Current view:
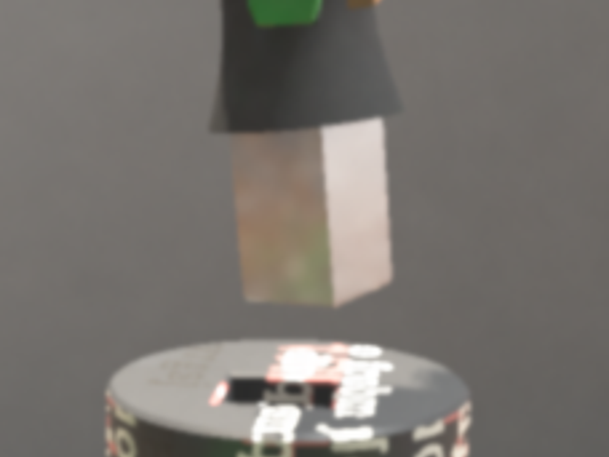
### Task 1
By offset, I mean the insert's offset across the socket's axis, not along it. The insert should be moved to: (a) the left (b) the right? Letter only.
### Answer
a
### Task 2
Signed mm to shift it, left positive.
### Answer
5 mm
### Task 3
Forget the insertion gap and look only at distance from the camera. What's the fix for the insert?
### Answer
Move it away from the camera.
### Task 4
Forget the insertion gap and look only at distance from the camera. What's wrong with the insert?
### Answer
Too close to the camera.
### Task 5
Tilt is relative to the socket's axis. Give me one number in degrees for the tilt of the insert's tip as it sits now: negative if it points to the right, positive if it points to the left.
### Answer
-5°
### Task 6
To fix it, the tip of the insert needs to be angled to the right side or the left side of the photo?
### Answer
It needs to be angled to the left side.
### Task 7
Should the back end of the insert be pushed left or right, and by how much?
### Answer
Right, 5°
